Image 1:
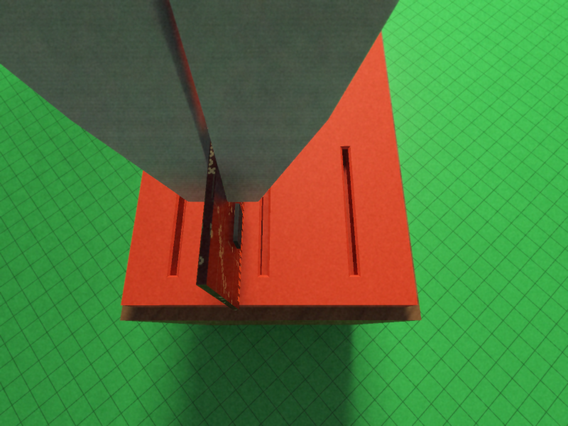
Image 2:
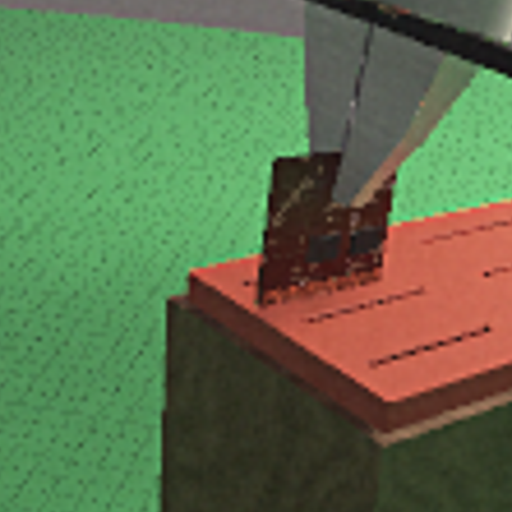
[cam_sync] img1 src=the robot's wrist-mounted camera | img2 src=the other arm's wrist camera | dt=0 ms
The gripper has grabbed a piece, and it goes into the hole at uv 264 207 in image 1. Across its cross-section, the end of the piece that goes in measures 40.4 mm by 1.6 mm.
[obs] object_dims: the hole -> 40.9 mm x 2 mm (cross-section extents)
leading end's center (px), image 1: (240, 236)
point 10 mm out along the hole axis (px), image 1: (262, 194)
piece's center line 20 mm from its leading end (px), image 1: (229, 209)
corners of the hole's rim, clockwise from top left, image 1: (263, 148), (269, 148), (267, 274), (259, 274)
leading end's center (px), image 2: (319, 293)
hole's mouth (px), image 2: (363, 304)
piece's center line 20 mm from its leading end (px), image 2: (329, 221)
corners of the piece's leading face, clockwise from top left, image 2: (254, 305), (374, 280), (378, 282), (258, 307)
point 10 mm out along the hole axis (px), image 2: (368, 269)
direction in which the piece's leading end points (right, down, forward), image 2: [-0.14, 0.84, 0.52]
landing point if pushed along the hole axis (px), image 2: (318, 302)
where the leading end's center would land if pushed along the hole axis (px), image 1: (241, 238)
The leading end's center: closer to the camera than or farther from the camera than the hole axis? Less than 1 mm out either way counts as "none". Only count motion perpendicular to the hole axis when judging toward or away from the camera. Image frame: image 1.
closer
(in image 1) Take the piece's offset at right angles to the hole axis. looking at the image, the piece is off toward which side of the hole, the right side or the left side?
the left side
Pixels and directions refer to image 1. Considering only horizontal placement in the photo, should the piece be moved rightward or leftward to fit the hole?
It should be moved rightward.
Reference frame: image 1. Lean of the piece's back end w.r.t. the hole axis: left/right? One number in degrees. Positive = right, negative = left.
1
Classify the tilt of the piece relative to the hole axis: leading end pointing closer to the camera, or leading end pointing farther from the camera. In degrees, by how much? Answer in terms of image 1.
2° closer
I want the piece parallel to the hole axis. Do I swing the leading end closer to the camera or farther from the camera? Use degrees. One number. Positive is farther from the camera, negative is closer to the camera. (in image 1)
2
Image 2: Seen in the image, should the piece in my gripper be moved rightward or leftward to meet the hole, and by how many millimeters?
Rightward, 11.8 mm
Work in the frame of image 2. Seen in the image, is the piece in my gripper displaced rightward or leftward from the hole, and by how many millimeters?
Leftward, 11.8 mm
